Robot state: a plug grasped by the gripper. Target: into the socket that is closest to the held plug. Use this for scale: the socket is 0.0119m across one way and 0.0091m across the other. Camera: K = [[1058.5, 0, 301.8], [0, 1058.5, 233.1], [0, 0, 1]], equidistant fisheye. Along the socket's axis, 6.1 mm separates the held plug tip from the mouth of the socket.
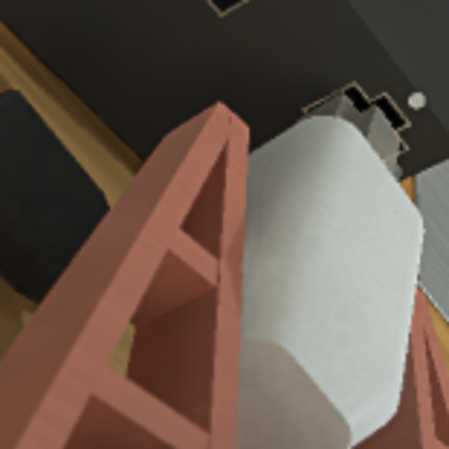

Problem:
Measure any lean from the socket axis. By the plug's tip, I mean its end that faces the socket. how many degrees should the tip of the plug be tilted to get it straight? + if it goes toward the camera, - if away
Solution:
+16°
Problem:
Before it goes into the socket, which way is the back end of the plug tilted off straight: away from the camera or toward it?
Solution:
The back end is tilted 16° toward the camera.
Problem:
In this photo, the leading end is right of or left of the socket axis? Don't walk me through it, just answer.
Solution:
left
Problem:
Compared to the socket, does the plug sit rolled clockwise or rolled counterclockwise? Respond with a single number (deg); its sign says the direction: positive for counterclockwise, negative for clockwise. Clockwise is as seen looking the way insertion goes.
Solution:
4
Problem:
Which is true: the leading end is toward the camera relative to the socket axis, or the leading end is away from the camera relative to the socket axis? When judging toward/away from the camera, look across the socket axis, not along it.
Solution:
toward
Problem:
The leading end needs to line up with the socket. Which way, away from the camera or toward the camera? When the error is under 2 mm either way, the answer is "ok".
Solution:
away
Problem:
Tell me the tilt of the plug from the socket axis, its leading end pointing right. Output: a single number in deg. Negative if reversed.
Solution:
8
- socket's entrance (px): (356, 129)
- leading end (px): (350, 143)
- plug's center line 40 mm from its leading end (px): (288, 341)
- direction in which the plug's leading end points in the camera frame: [0.17, -0.48, 0.86]
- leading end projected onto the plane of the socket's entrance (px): (349, 111)
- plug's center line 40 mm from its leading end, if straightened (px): (357, 433)
